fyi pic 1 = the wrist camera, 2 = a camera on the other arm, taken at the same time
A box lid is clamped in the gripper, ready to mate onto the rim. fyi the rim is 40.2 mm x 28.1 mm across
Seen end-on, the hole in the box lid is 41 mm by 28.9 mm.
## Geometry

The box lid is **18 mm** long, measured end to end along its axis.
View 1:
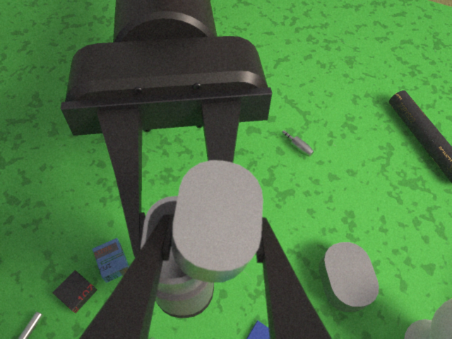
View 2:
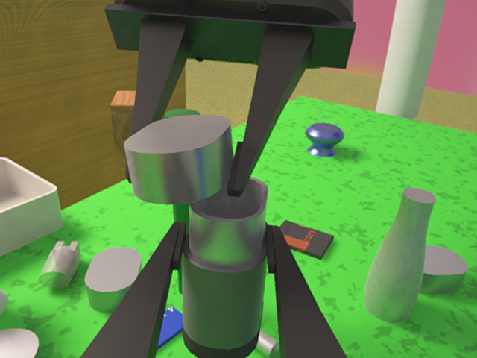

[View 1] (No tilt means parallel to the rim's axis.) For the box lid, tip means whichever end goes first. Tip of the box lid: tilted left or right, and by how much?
Left by 7°
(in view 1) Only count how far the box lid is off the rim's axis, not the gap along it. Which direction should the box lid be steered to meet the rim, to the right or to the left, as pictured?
It should be steered to the left.
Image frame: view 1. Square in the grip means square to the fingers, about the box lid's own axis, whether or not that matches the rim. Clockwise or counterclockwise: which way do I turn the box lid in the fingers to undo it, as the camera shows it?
counterclockwise
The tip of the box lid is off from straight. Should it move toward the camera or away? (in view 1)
toward
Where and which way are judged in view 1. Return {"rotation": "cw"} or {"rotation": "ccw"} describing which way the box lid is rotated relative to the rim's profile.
{"rotation": "cw"}
